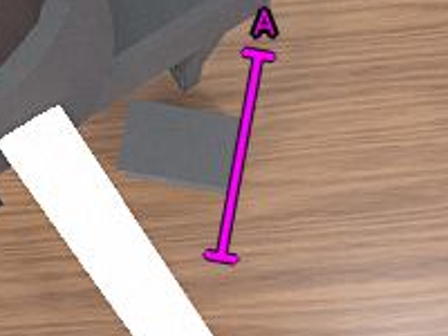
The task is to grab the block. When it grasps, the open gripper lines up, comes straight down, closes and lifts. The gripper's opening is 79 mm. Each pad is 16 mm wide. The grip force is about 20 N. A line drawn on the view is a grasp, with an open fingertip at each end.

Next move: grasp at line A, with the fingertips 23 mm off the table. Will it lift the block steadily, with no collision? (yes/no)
yes
